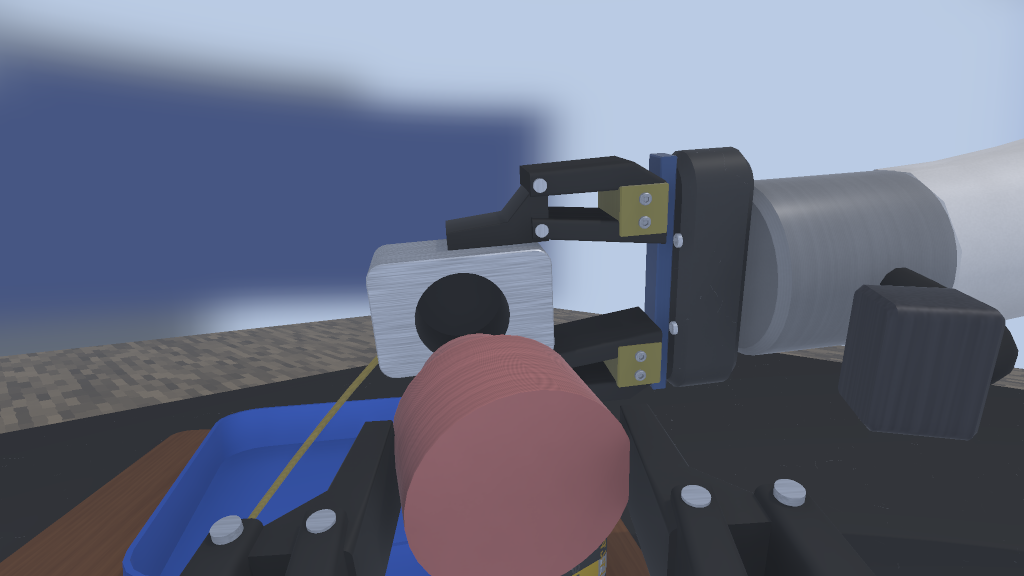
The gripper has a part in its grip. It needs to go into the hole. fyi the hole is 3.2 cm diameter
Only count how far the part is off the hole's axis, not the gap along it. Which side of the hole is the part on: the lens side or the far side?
the far side
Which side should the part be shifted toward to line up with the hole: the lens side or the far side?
the lens side
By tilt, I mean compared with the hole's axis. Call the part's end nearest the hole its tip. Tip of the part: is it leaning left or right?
Left.
